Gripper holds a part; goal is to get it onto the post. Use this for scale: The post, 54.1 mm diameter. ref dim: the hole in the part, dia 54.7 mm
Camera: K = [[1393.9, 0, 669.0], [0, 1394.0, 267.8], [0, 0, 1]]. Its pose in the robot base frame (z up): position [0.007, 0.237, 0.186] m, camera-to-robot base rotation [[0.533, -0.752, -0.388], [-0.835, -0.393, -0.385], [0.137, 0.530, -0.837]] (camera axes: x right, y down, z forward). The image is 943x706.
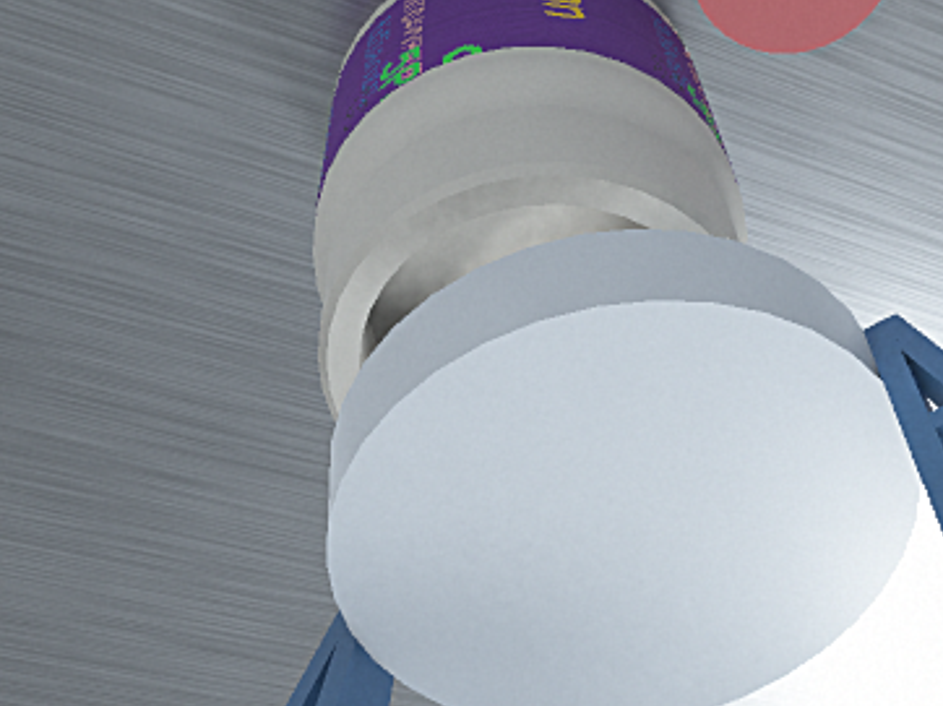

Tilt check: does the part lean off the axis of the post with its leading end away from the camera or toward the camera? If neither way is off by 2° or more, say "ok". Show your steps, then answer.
Leading end at (616, 460)
10 mm back along its center line: (630, 529)
If it were straight, that would be at (627, 526)
The difference has a component of 4.2 px away from the camera
At about 7.53 px/mm, that's 4.2 / 7.53 = 0.6 mm
Its tail end leans asin(0.6 / 10) = 3° that way, so its leading end points toward the camera
=> Toward
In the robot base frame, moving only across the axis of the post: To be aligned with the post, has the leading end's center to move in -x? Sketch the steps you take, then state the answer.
Move right ≈ -6.4 mm, along [0.60, -0.80, 0.00]
Move away from the camera ≈ 5.0 mm, along [-0.80, -0.60, 0.00]
x: -6.4 × 0.6 + 5.0 × -0.8 = -7.8 mm
=> Yes
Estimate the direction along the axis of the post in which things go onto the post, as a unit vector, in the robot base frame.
[0.00, 0.00, -1.00]
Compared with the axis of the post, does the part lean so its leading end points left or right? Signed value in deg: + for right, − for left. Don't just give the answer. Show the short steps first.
Leading end at (616, 460)
10 mm back along its center line: (630, 529)
If it were straight, that would be at (627, 526)
The difference has a component of 2.9 px right
At about 10.16 px/mm, that's 2.9 / 10.16 = 0.3 mm
Its tail end leans asin(0.3 / 10) = 2° that way, so its leading end points left
=> -2
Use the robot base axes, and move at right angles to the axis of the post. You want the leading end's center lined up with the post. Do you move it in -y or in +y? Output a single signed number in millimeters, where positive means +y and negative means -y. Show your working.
Move right ≈ -6.4 mm, along [0.60, -0.80, 0.00]
Move away from the camera ≈ 5.0 mm, along [-0.80, -0.60, 0.00]
y: -6.4 × -0.8 + 5.0 × -0.6 = 2.1 mm
=> +2.1
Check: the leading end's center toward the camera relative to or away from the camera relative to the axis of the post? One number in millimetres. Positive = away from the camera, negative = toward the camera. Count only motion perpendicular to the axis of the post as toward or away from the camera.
-5.0
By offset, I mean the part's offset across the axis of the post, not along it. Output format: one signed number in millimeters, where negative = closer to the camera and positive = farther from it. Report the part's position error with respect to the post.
-5.0
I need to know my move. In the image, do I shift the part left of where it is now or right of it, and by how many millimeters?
Left of it, 6.4 mm
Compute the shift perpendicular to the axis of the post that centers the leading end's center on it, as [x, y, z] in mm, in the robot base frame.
[-7.8, 2.1, 0.0]
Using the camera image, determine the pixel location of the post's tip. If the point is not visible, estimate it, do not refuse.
(546, 363)
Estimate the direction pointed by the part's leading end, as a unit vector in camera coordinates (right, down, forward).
[-0.17, -0.57, 0.80]
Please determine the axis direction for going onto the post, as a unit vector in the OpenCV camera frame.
[-0.14, -0.53, 0.84]
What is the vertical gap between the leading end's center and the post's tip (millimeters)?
25.6 mm
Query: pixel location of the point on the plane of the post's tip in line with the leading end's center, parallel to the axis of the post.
(594, 322)
